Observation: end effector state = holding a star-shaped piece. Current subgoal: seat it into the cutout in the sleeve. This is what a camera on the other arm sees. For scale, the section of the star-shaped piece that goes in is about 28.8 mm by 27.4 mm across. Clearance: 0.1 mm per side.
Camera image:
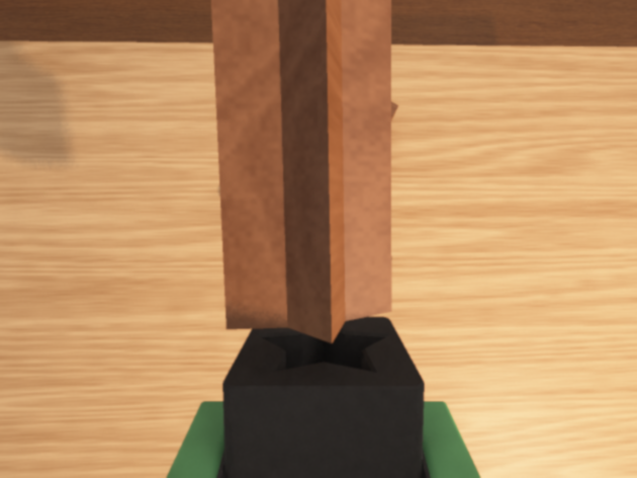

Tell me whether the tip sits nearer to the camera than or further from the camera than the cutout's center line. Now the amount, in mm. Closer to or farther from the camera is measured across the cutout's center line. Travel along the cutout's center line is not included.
12 mm nearer

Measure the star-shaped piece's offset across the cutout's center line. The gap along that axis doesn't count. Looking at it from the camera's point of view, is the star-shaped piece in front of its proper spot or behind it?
front

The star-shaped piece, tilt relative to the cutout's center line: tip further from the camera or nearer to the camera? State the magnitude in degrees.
0 deg

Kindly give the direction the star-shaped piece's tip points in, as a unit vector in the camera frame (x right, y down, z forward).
[0.02, 1.00, 0.10]

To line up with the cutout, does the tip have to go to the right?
Yes

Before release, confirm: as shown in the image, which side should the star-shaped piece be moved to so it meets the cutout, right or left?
Right

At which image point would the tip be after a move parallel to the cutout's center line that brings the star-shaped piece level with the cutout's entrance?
(308, 369)

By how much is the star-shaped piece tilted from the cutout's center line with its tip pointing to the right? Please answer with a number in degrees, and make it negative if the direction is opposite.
1

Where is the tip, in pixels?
(307, 312)

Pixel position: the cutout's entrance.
(323, 343)

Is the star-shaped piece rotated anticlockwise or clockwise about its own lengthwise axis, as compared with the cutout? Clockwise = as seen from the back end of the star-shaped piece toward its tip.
Clockwise

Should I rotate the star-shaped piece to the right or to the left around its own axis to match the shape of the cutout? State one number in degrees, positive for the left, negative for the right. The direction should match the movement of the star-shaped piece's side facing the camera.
-20

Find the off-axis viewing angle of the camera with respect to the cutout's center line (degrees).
68
